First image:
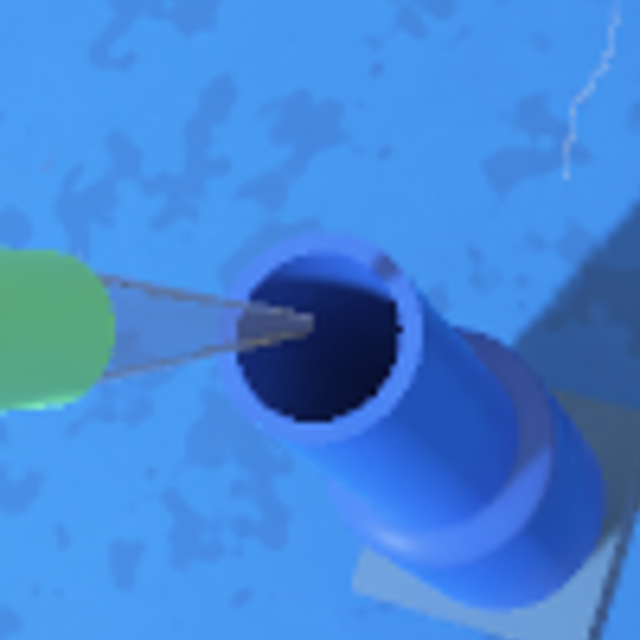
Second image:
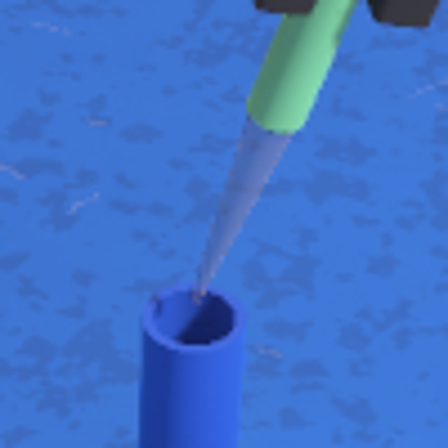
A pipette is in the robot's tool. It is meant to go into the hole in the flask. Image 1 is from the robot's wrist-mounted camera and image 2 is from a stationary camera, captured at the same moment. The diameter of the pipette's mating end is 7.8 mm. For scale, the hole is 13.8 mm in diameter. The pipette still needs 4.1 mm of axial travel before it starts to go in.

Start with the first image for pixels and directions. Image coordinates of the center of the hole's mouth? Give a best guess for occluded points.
(317, 336)

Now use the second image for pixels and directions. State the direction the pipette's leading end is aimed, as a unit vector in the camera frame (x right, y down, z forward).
[-0.25, 0.65, 0.72]

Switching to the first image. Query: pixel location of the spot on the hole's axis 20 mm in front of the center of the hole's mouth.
(242, 270)

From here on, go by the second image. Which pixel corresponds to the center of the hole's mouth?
(194, 317)

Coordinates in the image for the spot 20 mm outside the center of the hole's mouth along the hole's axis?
(199, 224)

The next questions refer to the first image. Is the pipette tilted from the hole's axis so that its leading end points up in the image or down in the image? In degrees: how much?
Up, 13 degrees

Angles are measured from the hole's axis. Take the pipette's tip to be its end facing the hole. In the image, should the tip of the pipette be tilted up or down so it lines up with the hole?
down

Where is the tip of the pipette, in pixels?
(304, 324)

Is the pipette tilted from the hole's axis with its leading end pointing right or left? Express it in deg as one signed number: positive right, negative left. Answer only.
8

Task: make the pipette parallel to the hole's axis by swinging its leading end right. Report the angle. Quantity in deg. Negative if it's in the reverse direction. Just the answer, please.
-8

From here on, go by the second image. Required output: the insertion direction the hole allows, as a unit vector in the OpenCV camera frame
[0.01, 0.72, 0.70]

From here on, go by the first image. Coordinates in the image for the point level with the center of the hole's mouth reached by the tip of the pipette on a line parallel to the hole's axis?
(318, 336)

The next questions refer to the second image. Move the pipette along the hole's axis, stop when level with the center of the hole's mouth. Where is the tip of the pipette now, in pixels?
(194, 317)

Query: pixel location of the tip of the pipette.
(194, 298)

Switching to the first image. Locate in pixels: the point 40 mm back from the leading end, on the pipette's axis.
(61, 328)

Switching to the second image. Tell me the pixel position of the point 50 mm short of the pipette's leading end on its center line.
(292, 73)

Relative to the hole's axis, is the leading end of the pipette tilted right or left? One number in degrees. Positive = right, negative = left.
-15

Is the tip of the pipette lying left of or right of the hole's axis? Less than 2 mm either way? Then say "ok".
ok

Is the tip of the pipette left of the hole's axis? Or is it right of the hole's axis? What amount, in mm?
0.0 mm
